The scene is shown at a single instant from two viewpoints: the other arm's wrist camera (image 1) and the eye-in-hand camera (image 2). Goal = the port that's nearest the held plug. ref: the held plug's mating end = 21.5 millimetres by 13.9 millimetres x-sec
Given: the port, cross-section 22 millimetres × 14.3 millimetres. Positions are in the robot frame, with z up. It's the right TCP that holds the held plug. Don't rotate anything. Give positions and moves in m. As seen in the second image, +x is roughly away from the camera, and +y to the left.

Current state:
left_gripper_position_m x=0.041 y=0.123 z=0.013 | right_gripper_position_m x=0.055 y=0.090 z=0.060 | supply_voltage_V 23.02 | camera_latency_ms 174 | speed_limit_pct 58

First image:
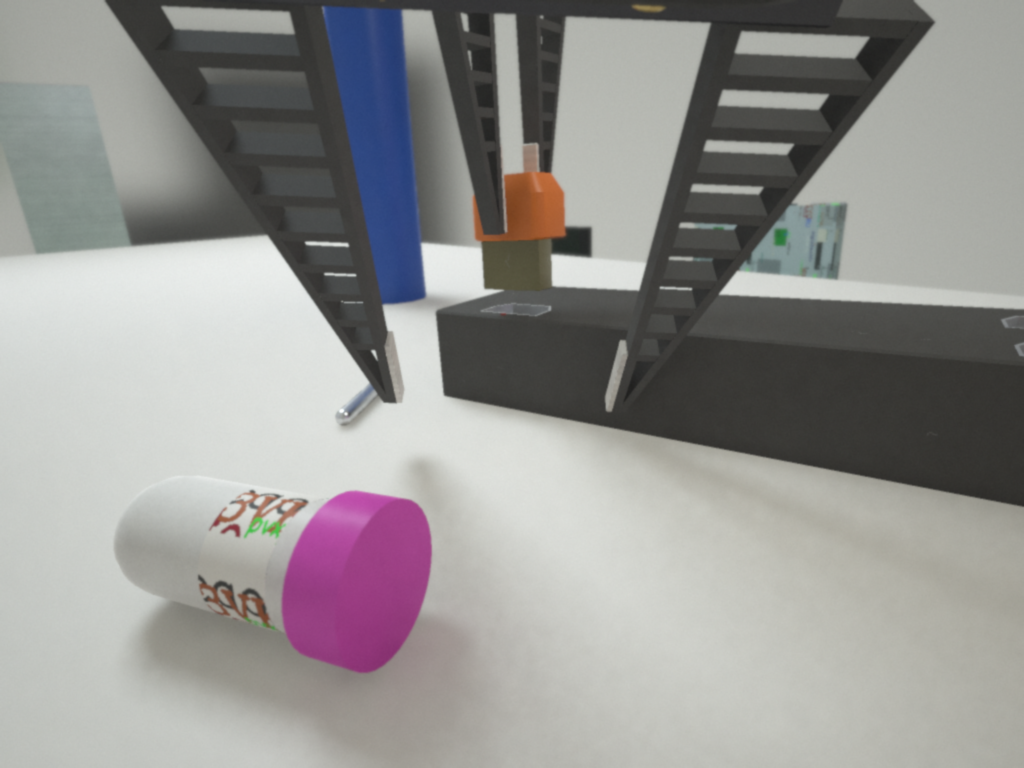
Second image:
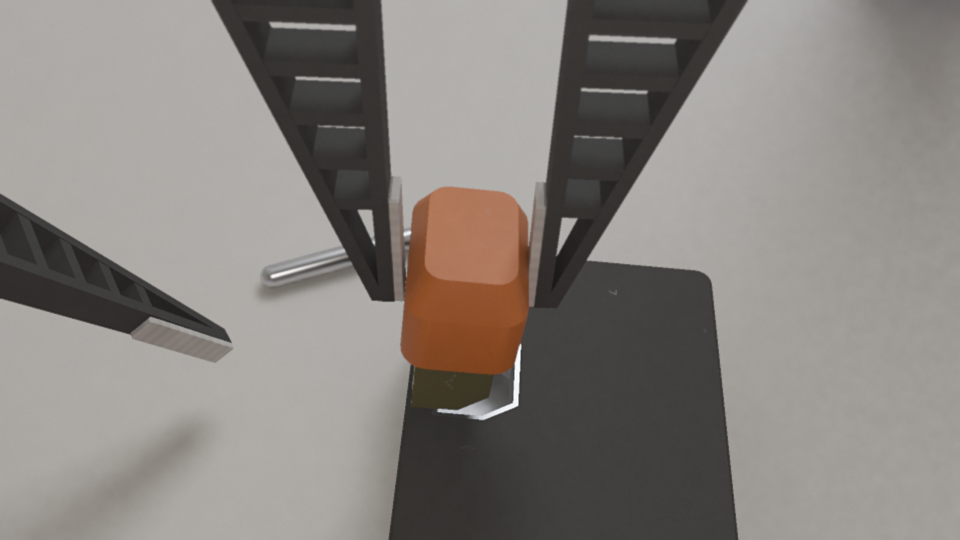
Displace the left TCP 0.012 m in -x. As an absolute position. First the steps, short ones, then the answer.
Now at x=0.041 y=0.123 z=0.013
Move by x=-0.012 y=0.000 z=0.000
x: 0.041 - 0.012 = 0.029
y: 0.123 + 0.000 = 0.123
z: 0.013 + 0.000 = 0.013
Answer: x=0.029 y=0.123 z=0.013
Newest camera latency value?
174 ms
